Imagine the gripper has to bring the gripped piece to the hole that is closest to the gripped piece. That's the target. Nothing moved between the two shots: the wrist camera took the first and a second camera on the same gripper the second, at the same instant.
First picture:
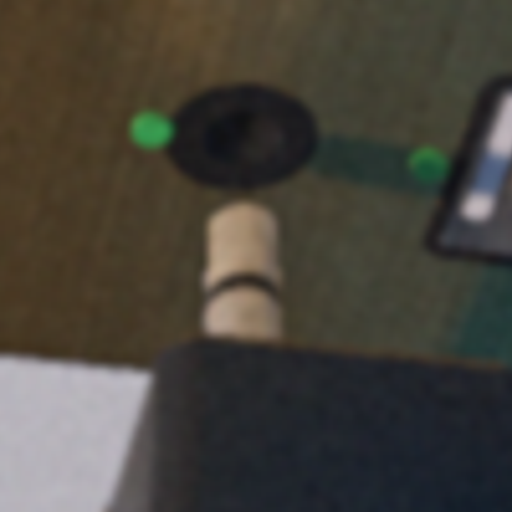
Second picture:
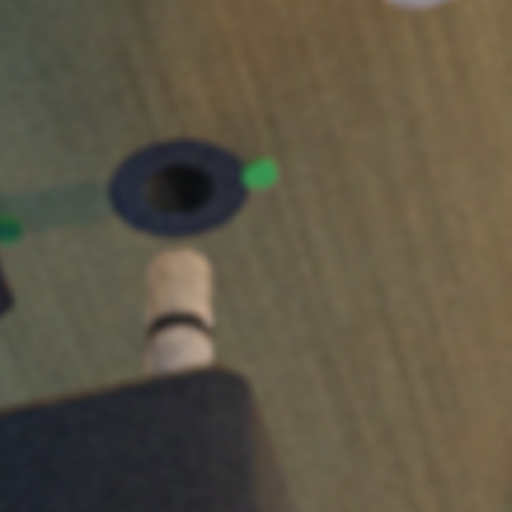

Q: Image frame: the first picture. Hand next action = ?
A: It's lined up and straight, so push it straight in.
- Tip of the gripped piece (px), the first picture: (243, 219)
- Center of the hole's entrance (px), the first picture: (241, 137)
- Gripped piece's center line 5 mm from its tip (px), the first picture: (243, 309)
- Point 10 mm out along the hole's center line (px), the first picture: (239, 309)
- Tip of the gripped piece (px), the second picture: (177, 263)
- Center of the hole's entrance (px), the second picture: (179, 188)
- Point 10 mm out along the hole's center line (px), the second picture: (183, 348)
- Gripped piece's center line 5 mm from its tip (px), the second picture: (178, 345)
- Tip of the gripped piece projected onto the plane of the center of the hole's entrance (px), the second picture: (175, 188)
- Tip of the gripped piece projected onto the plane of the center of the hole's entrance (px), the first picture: (244, 139)
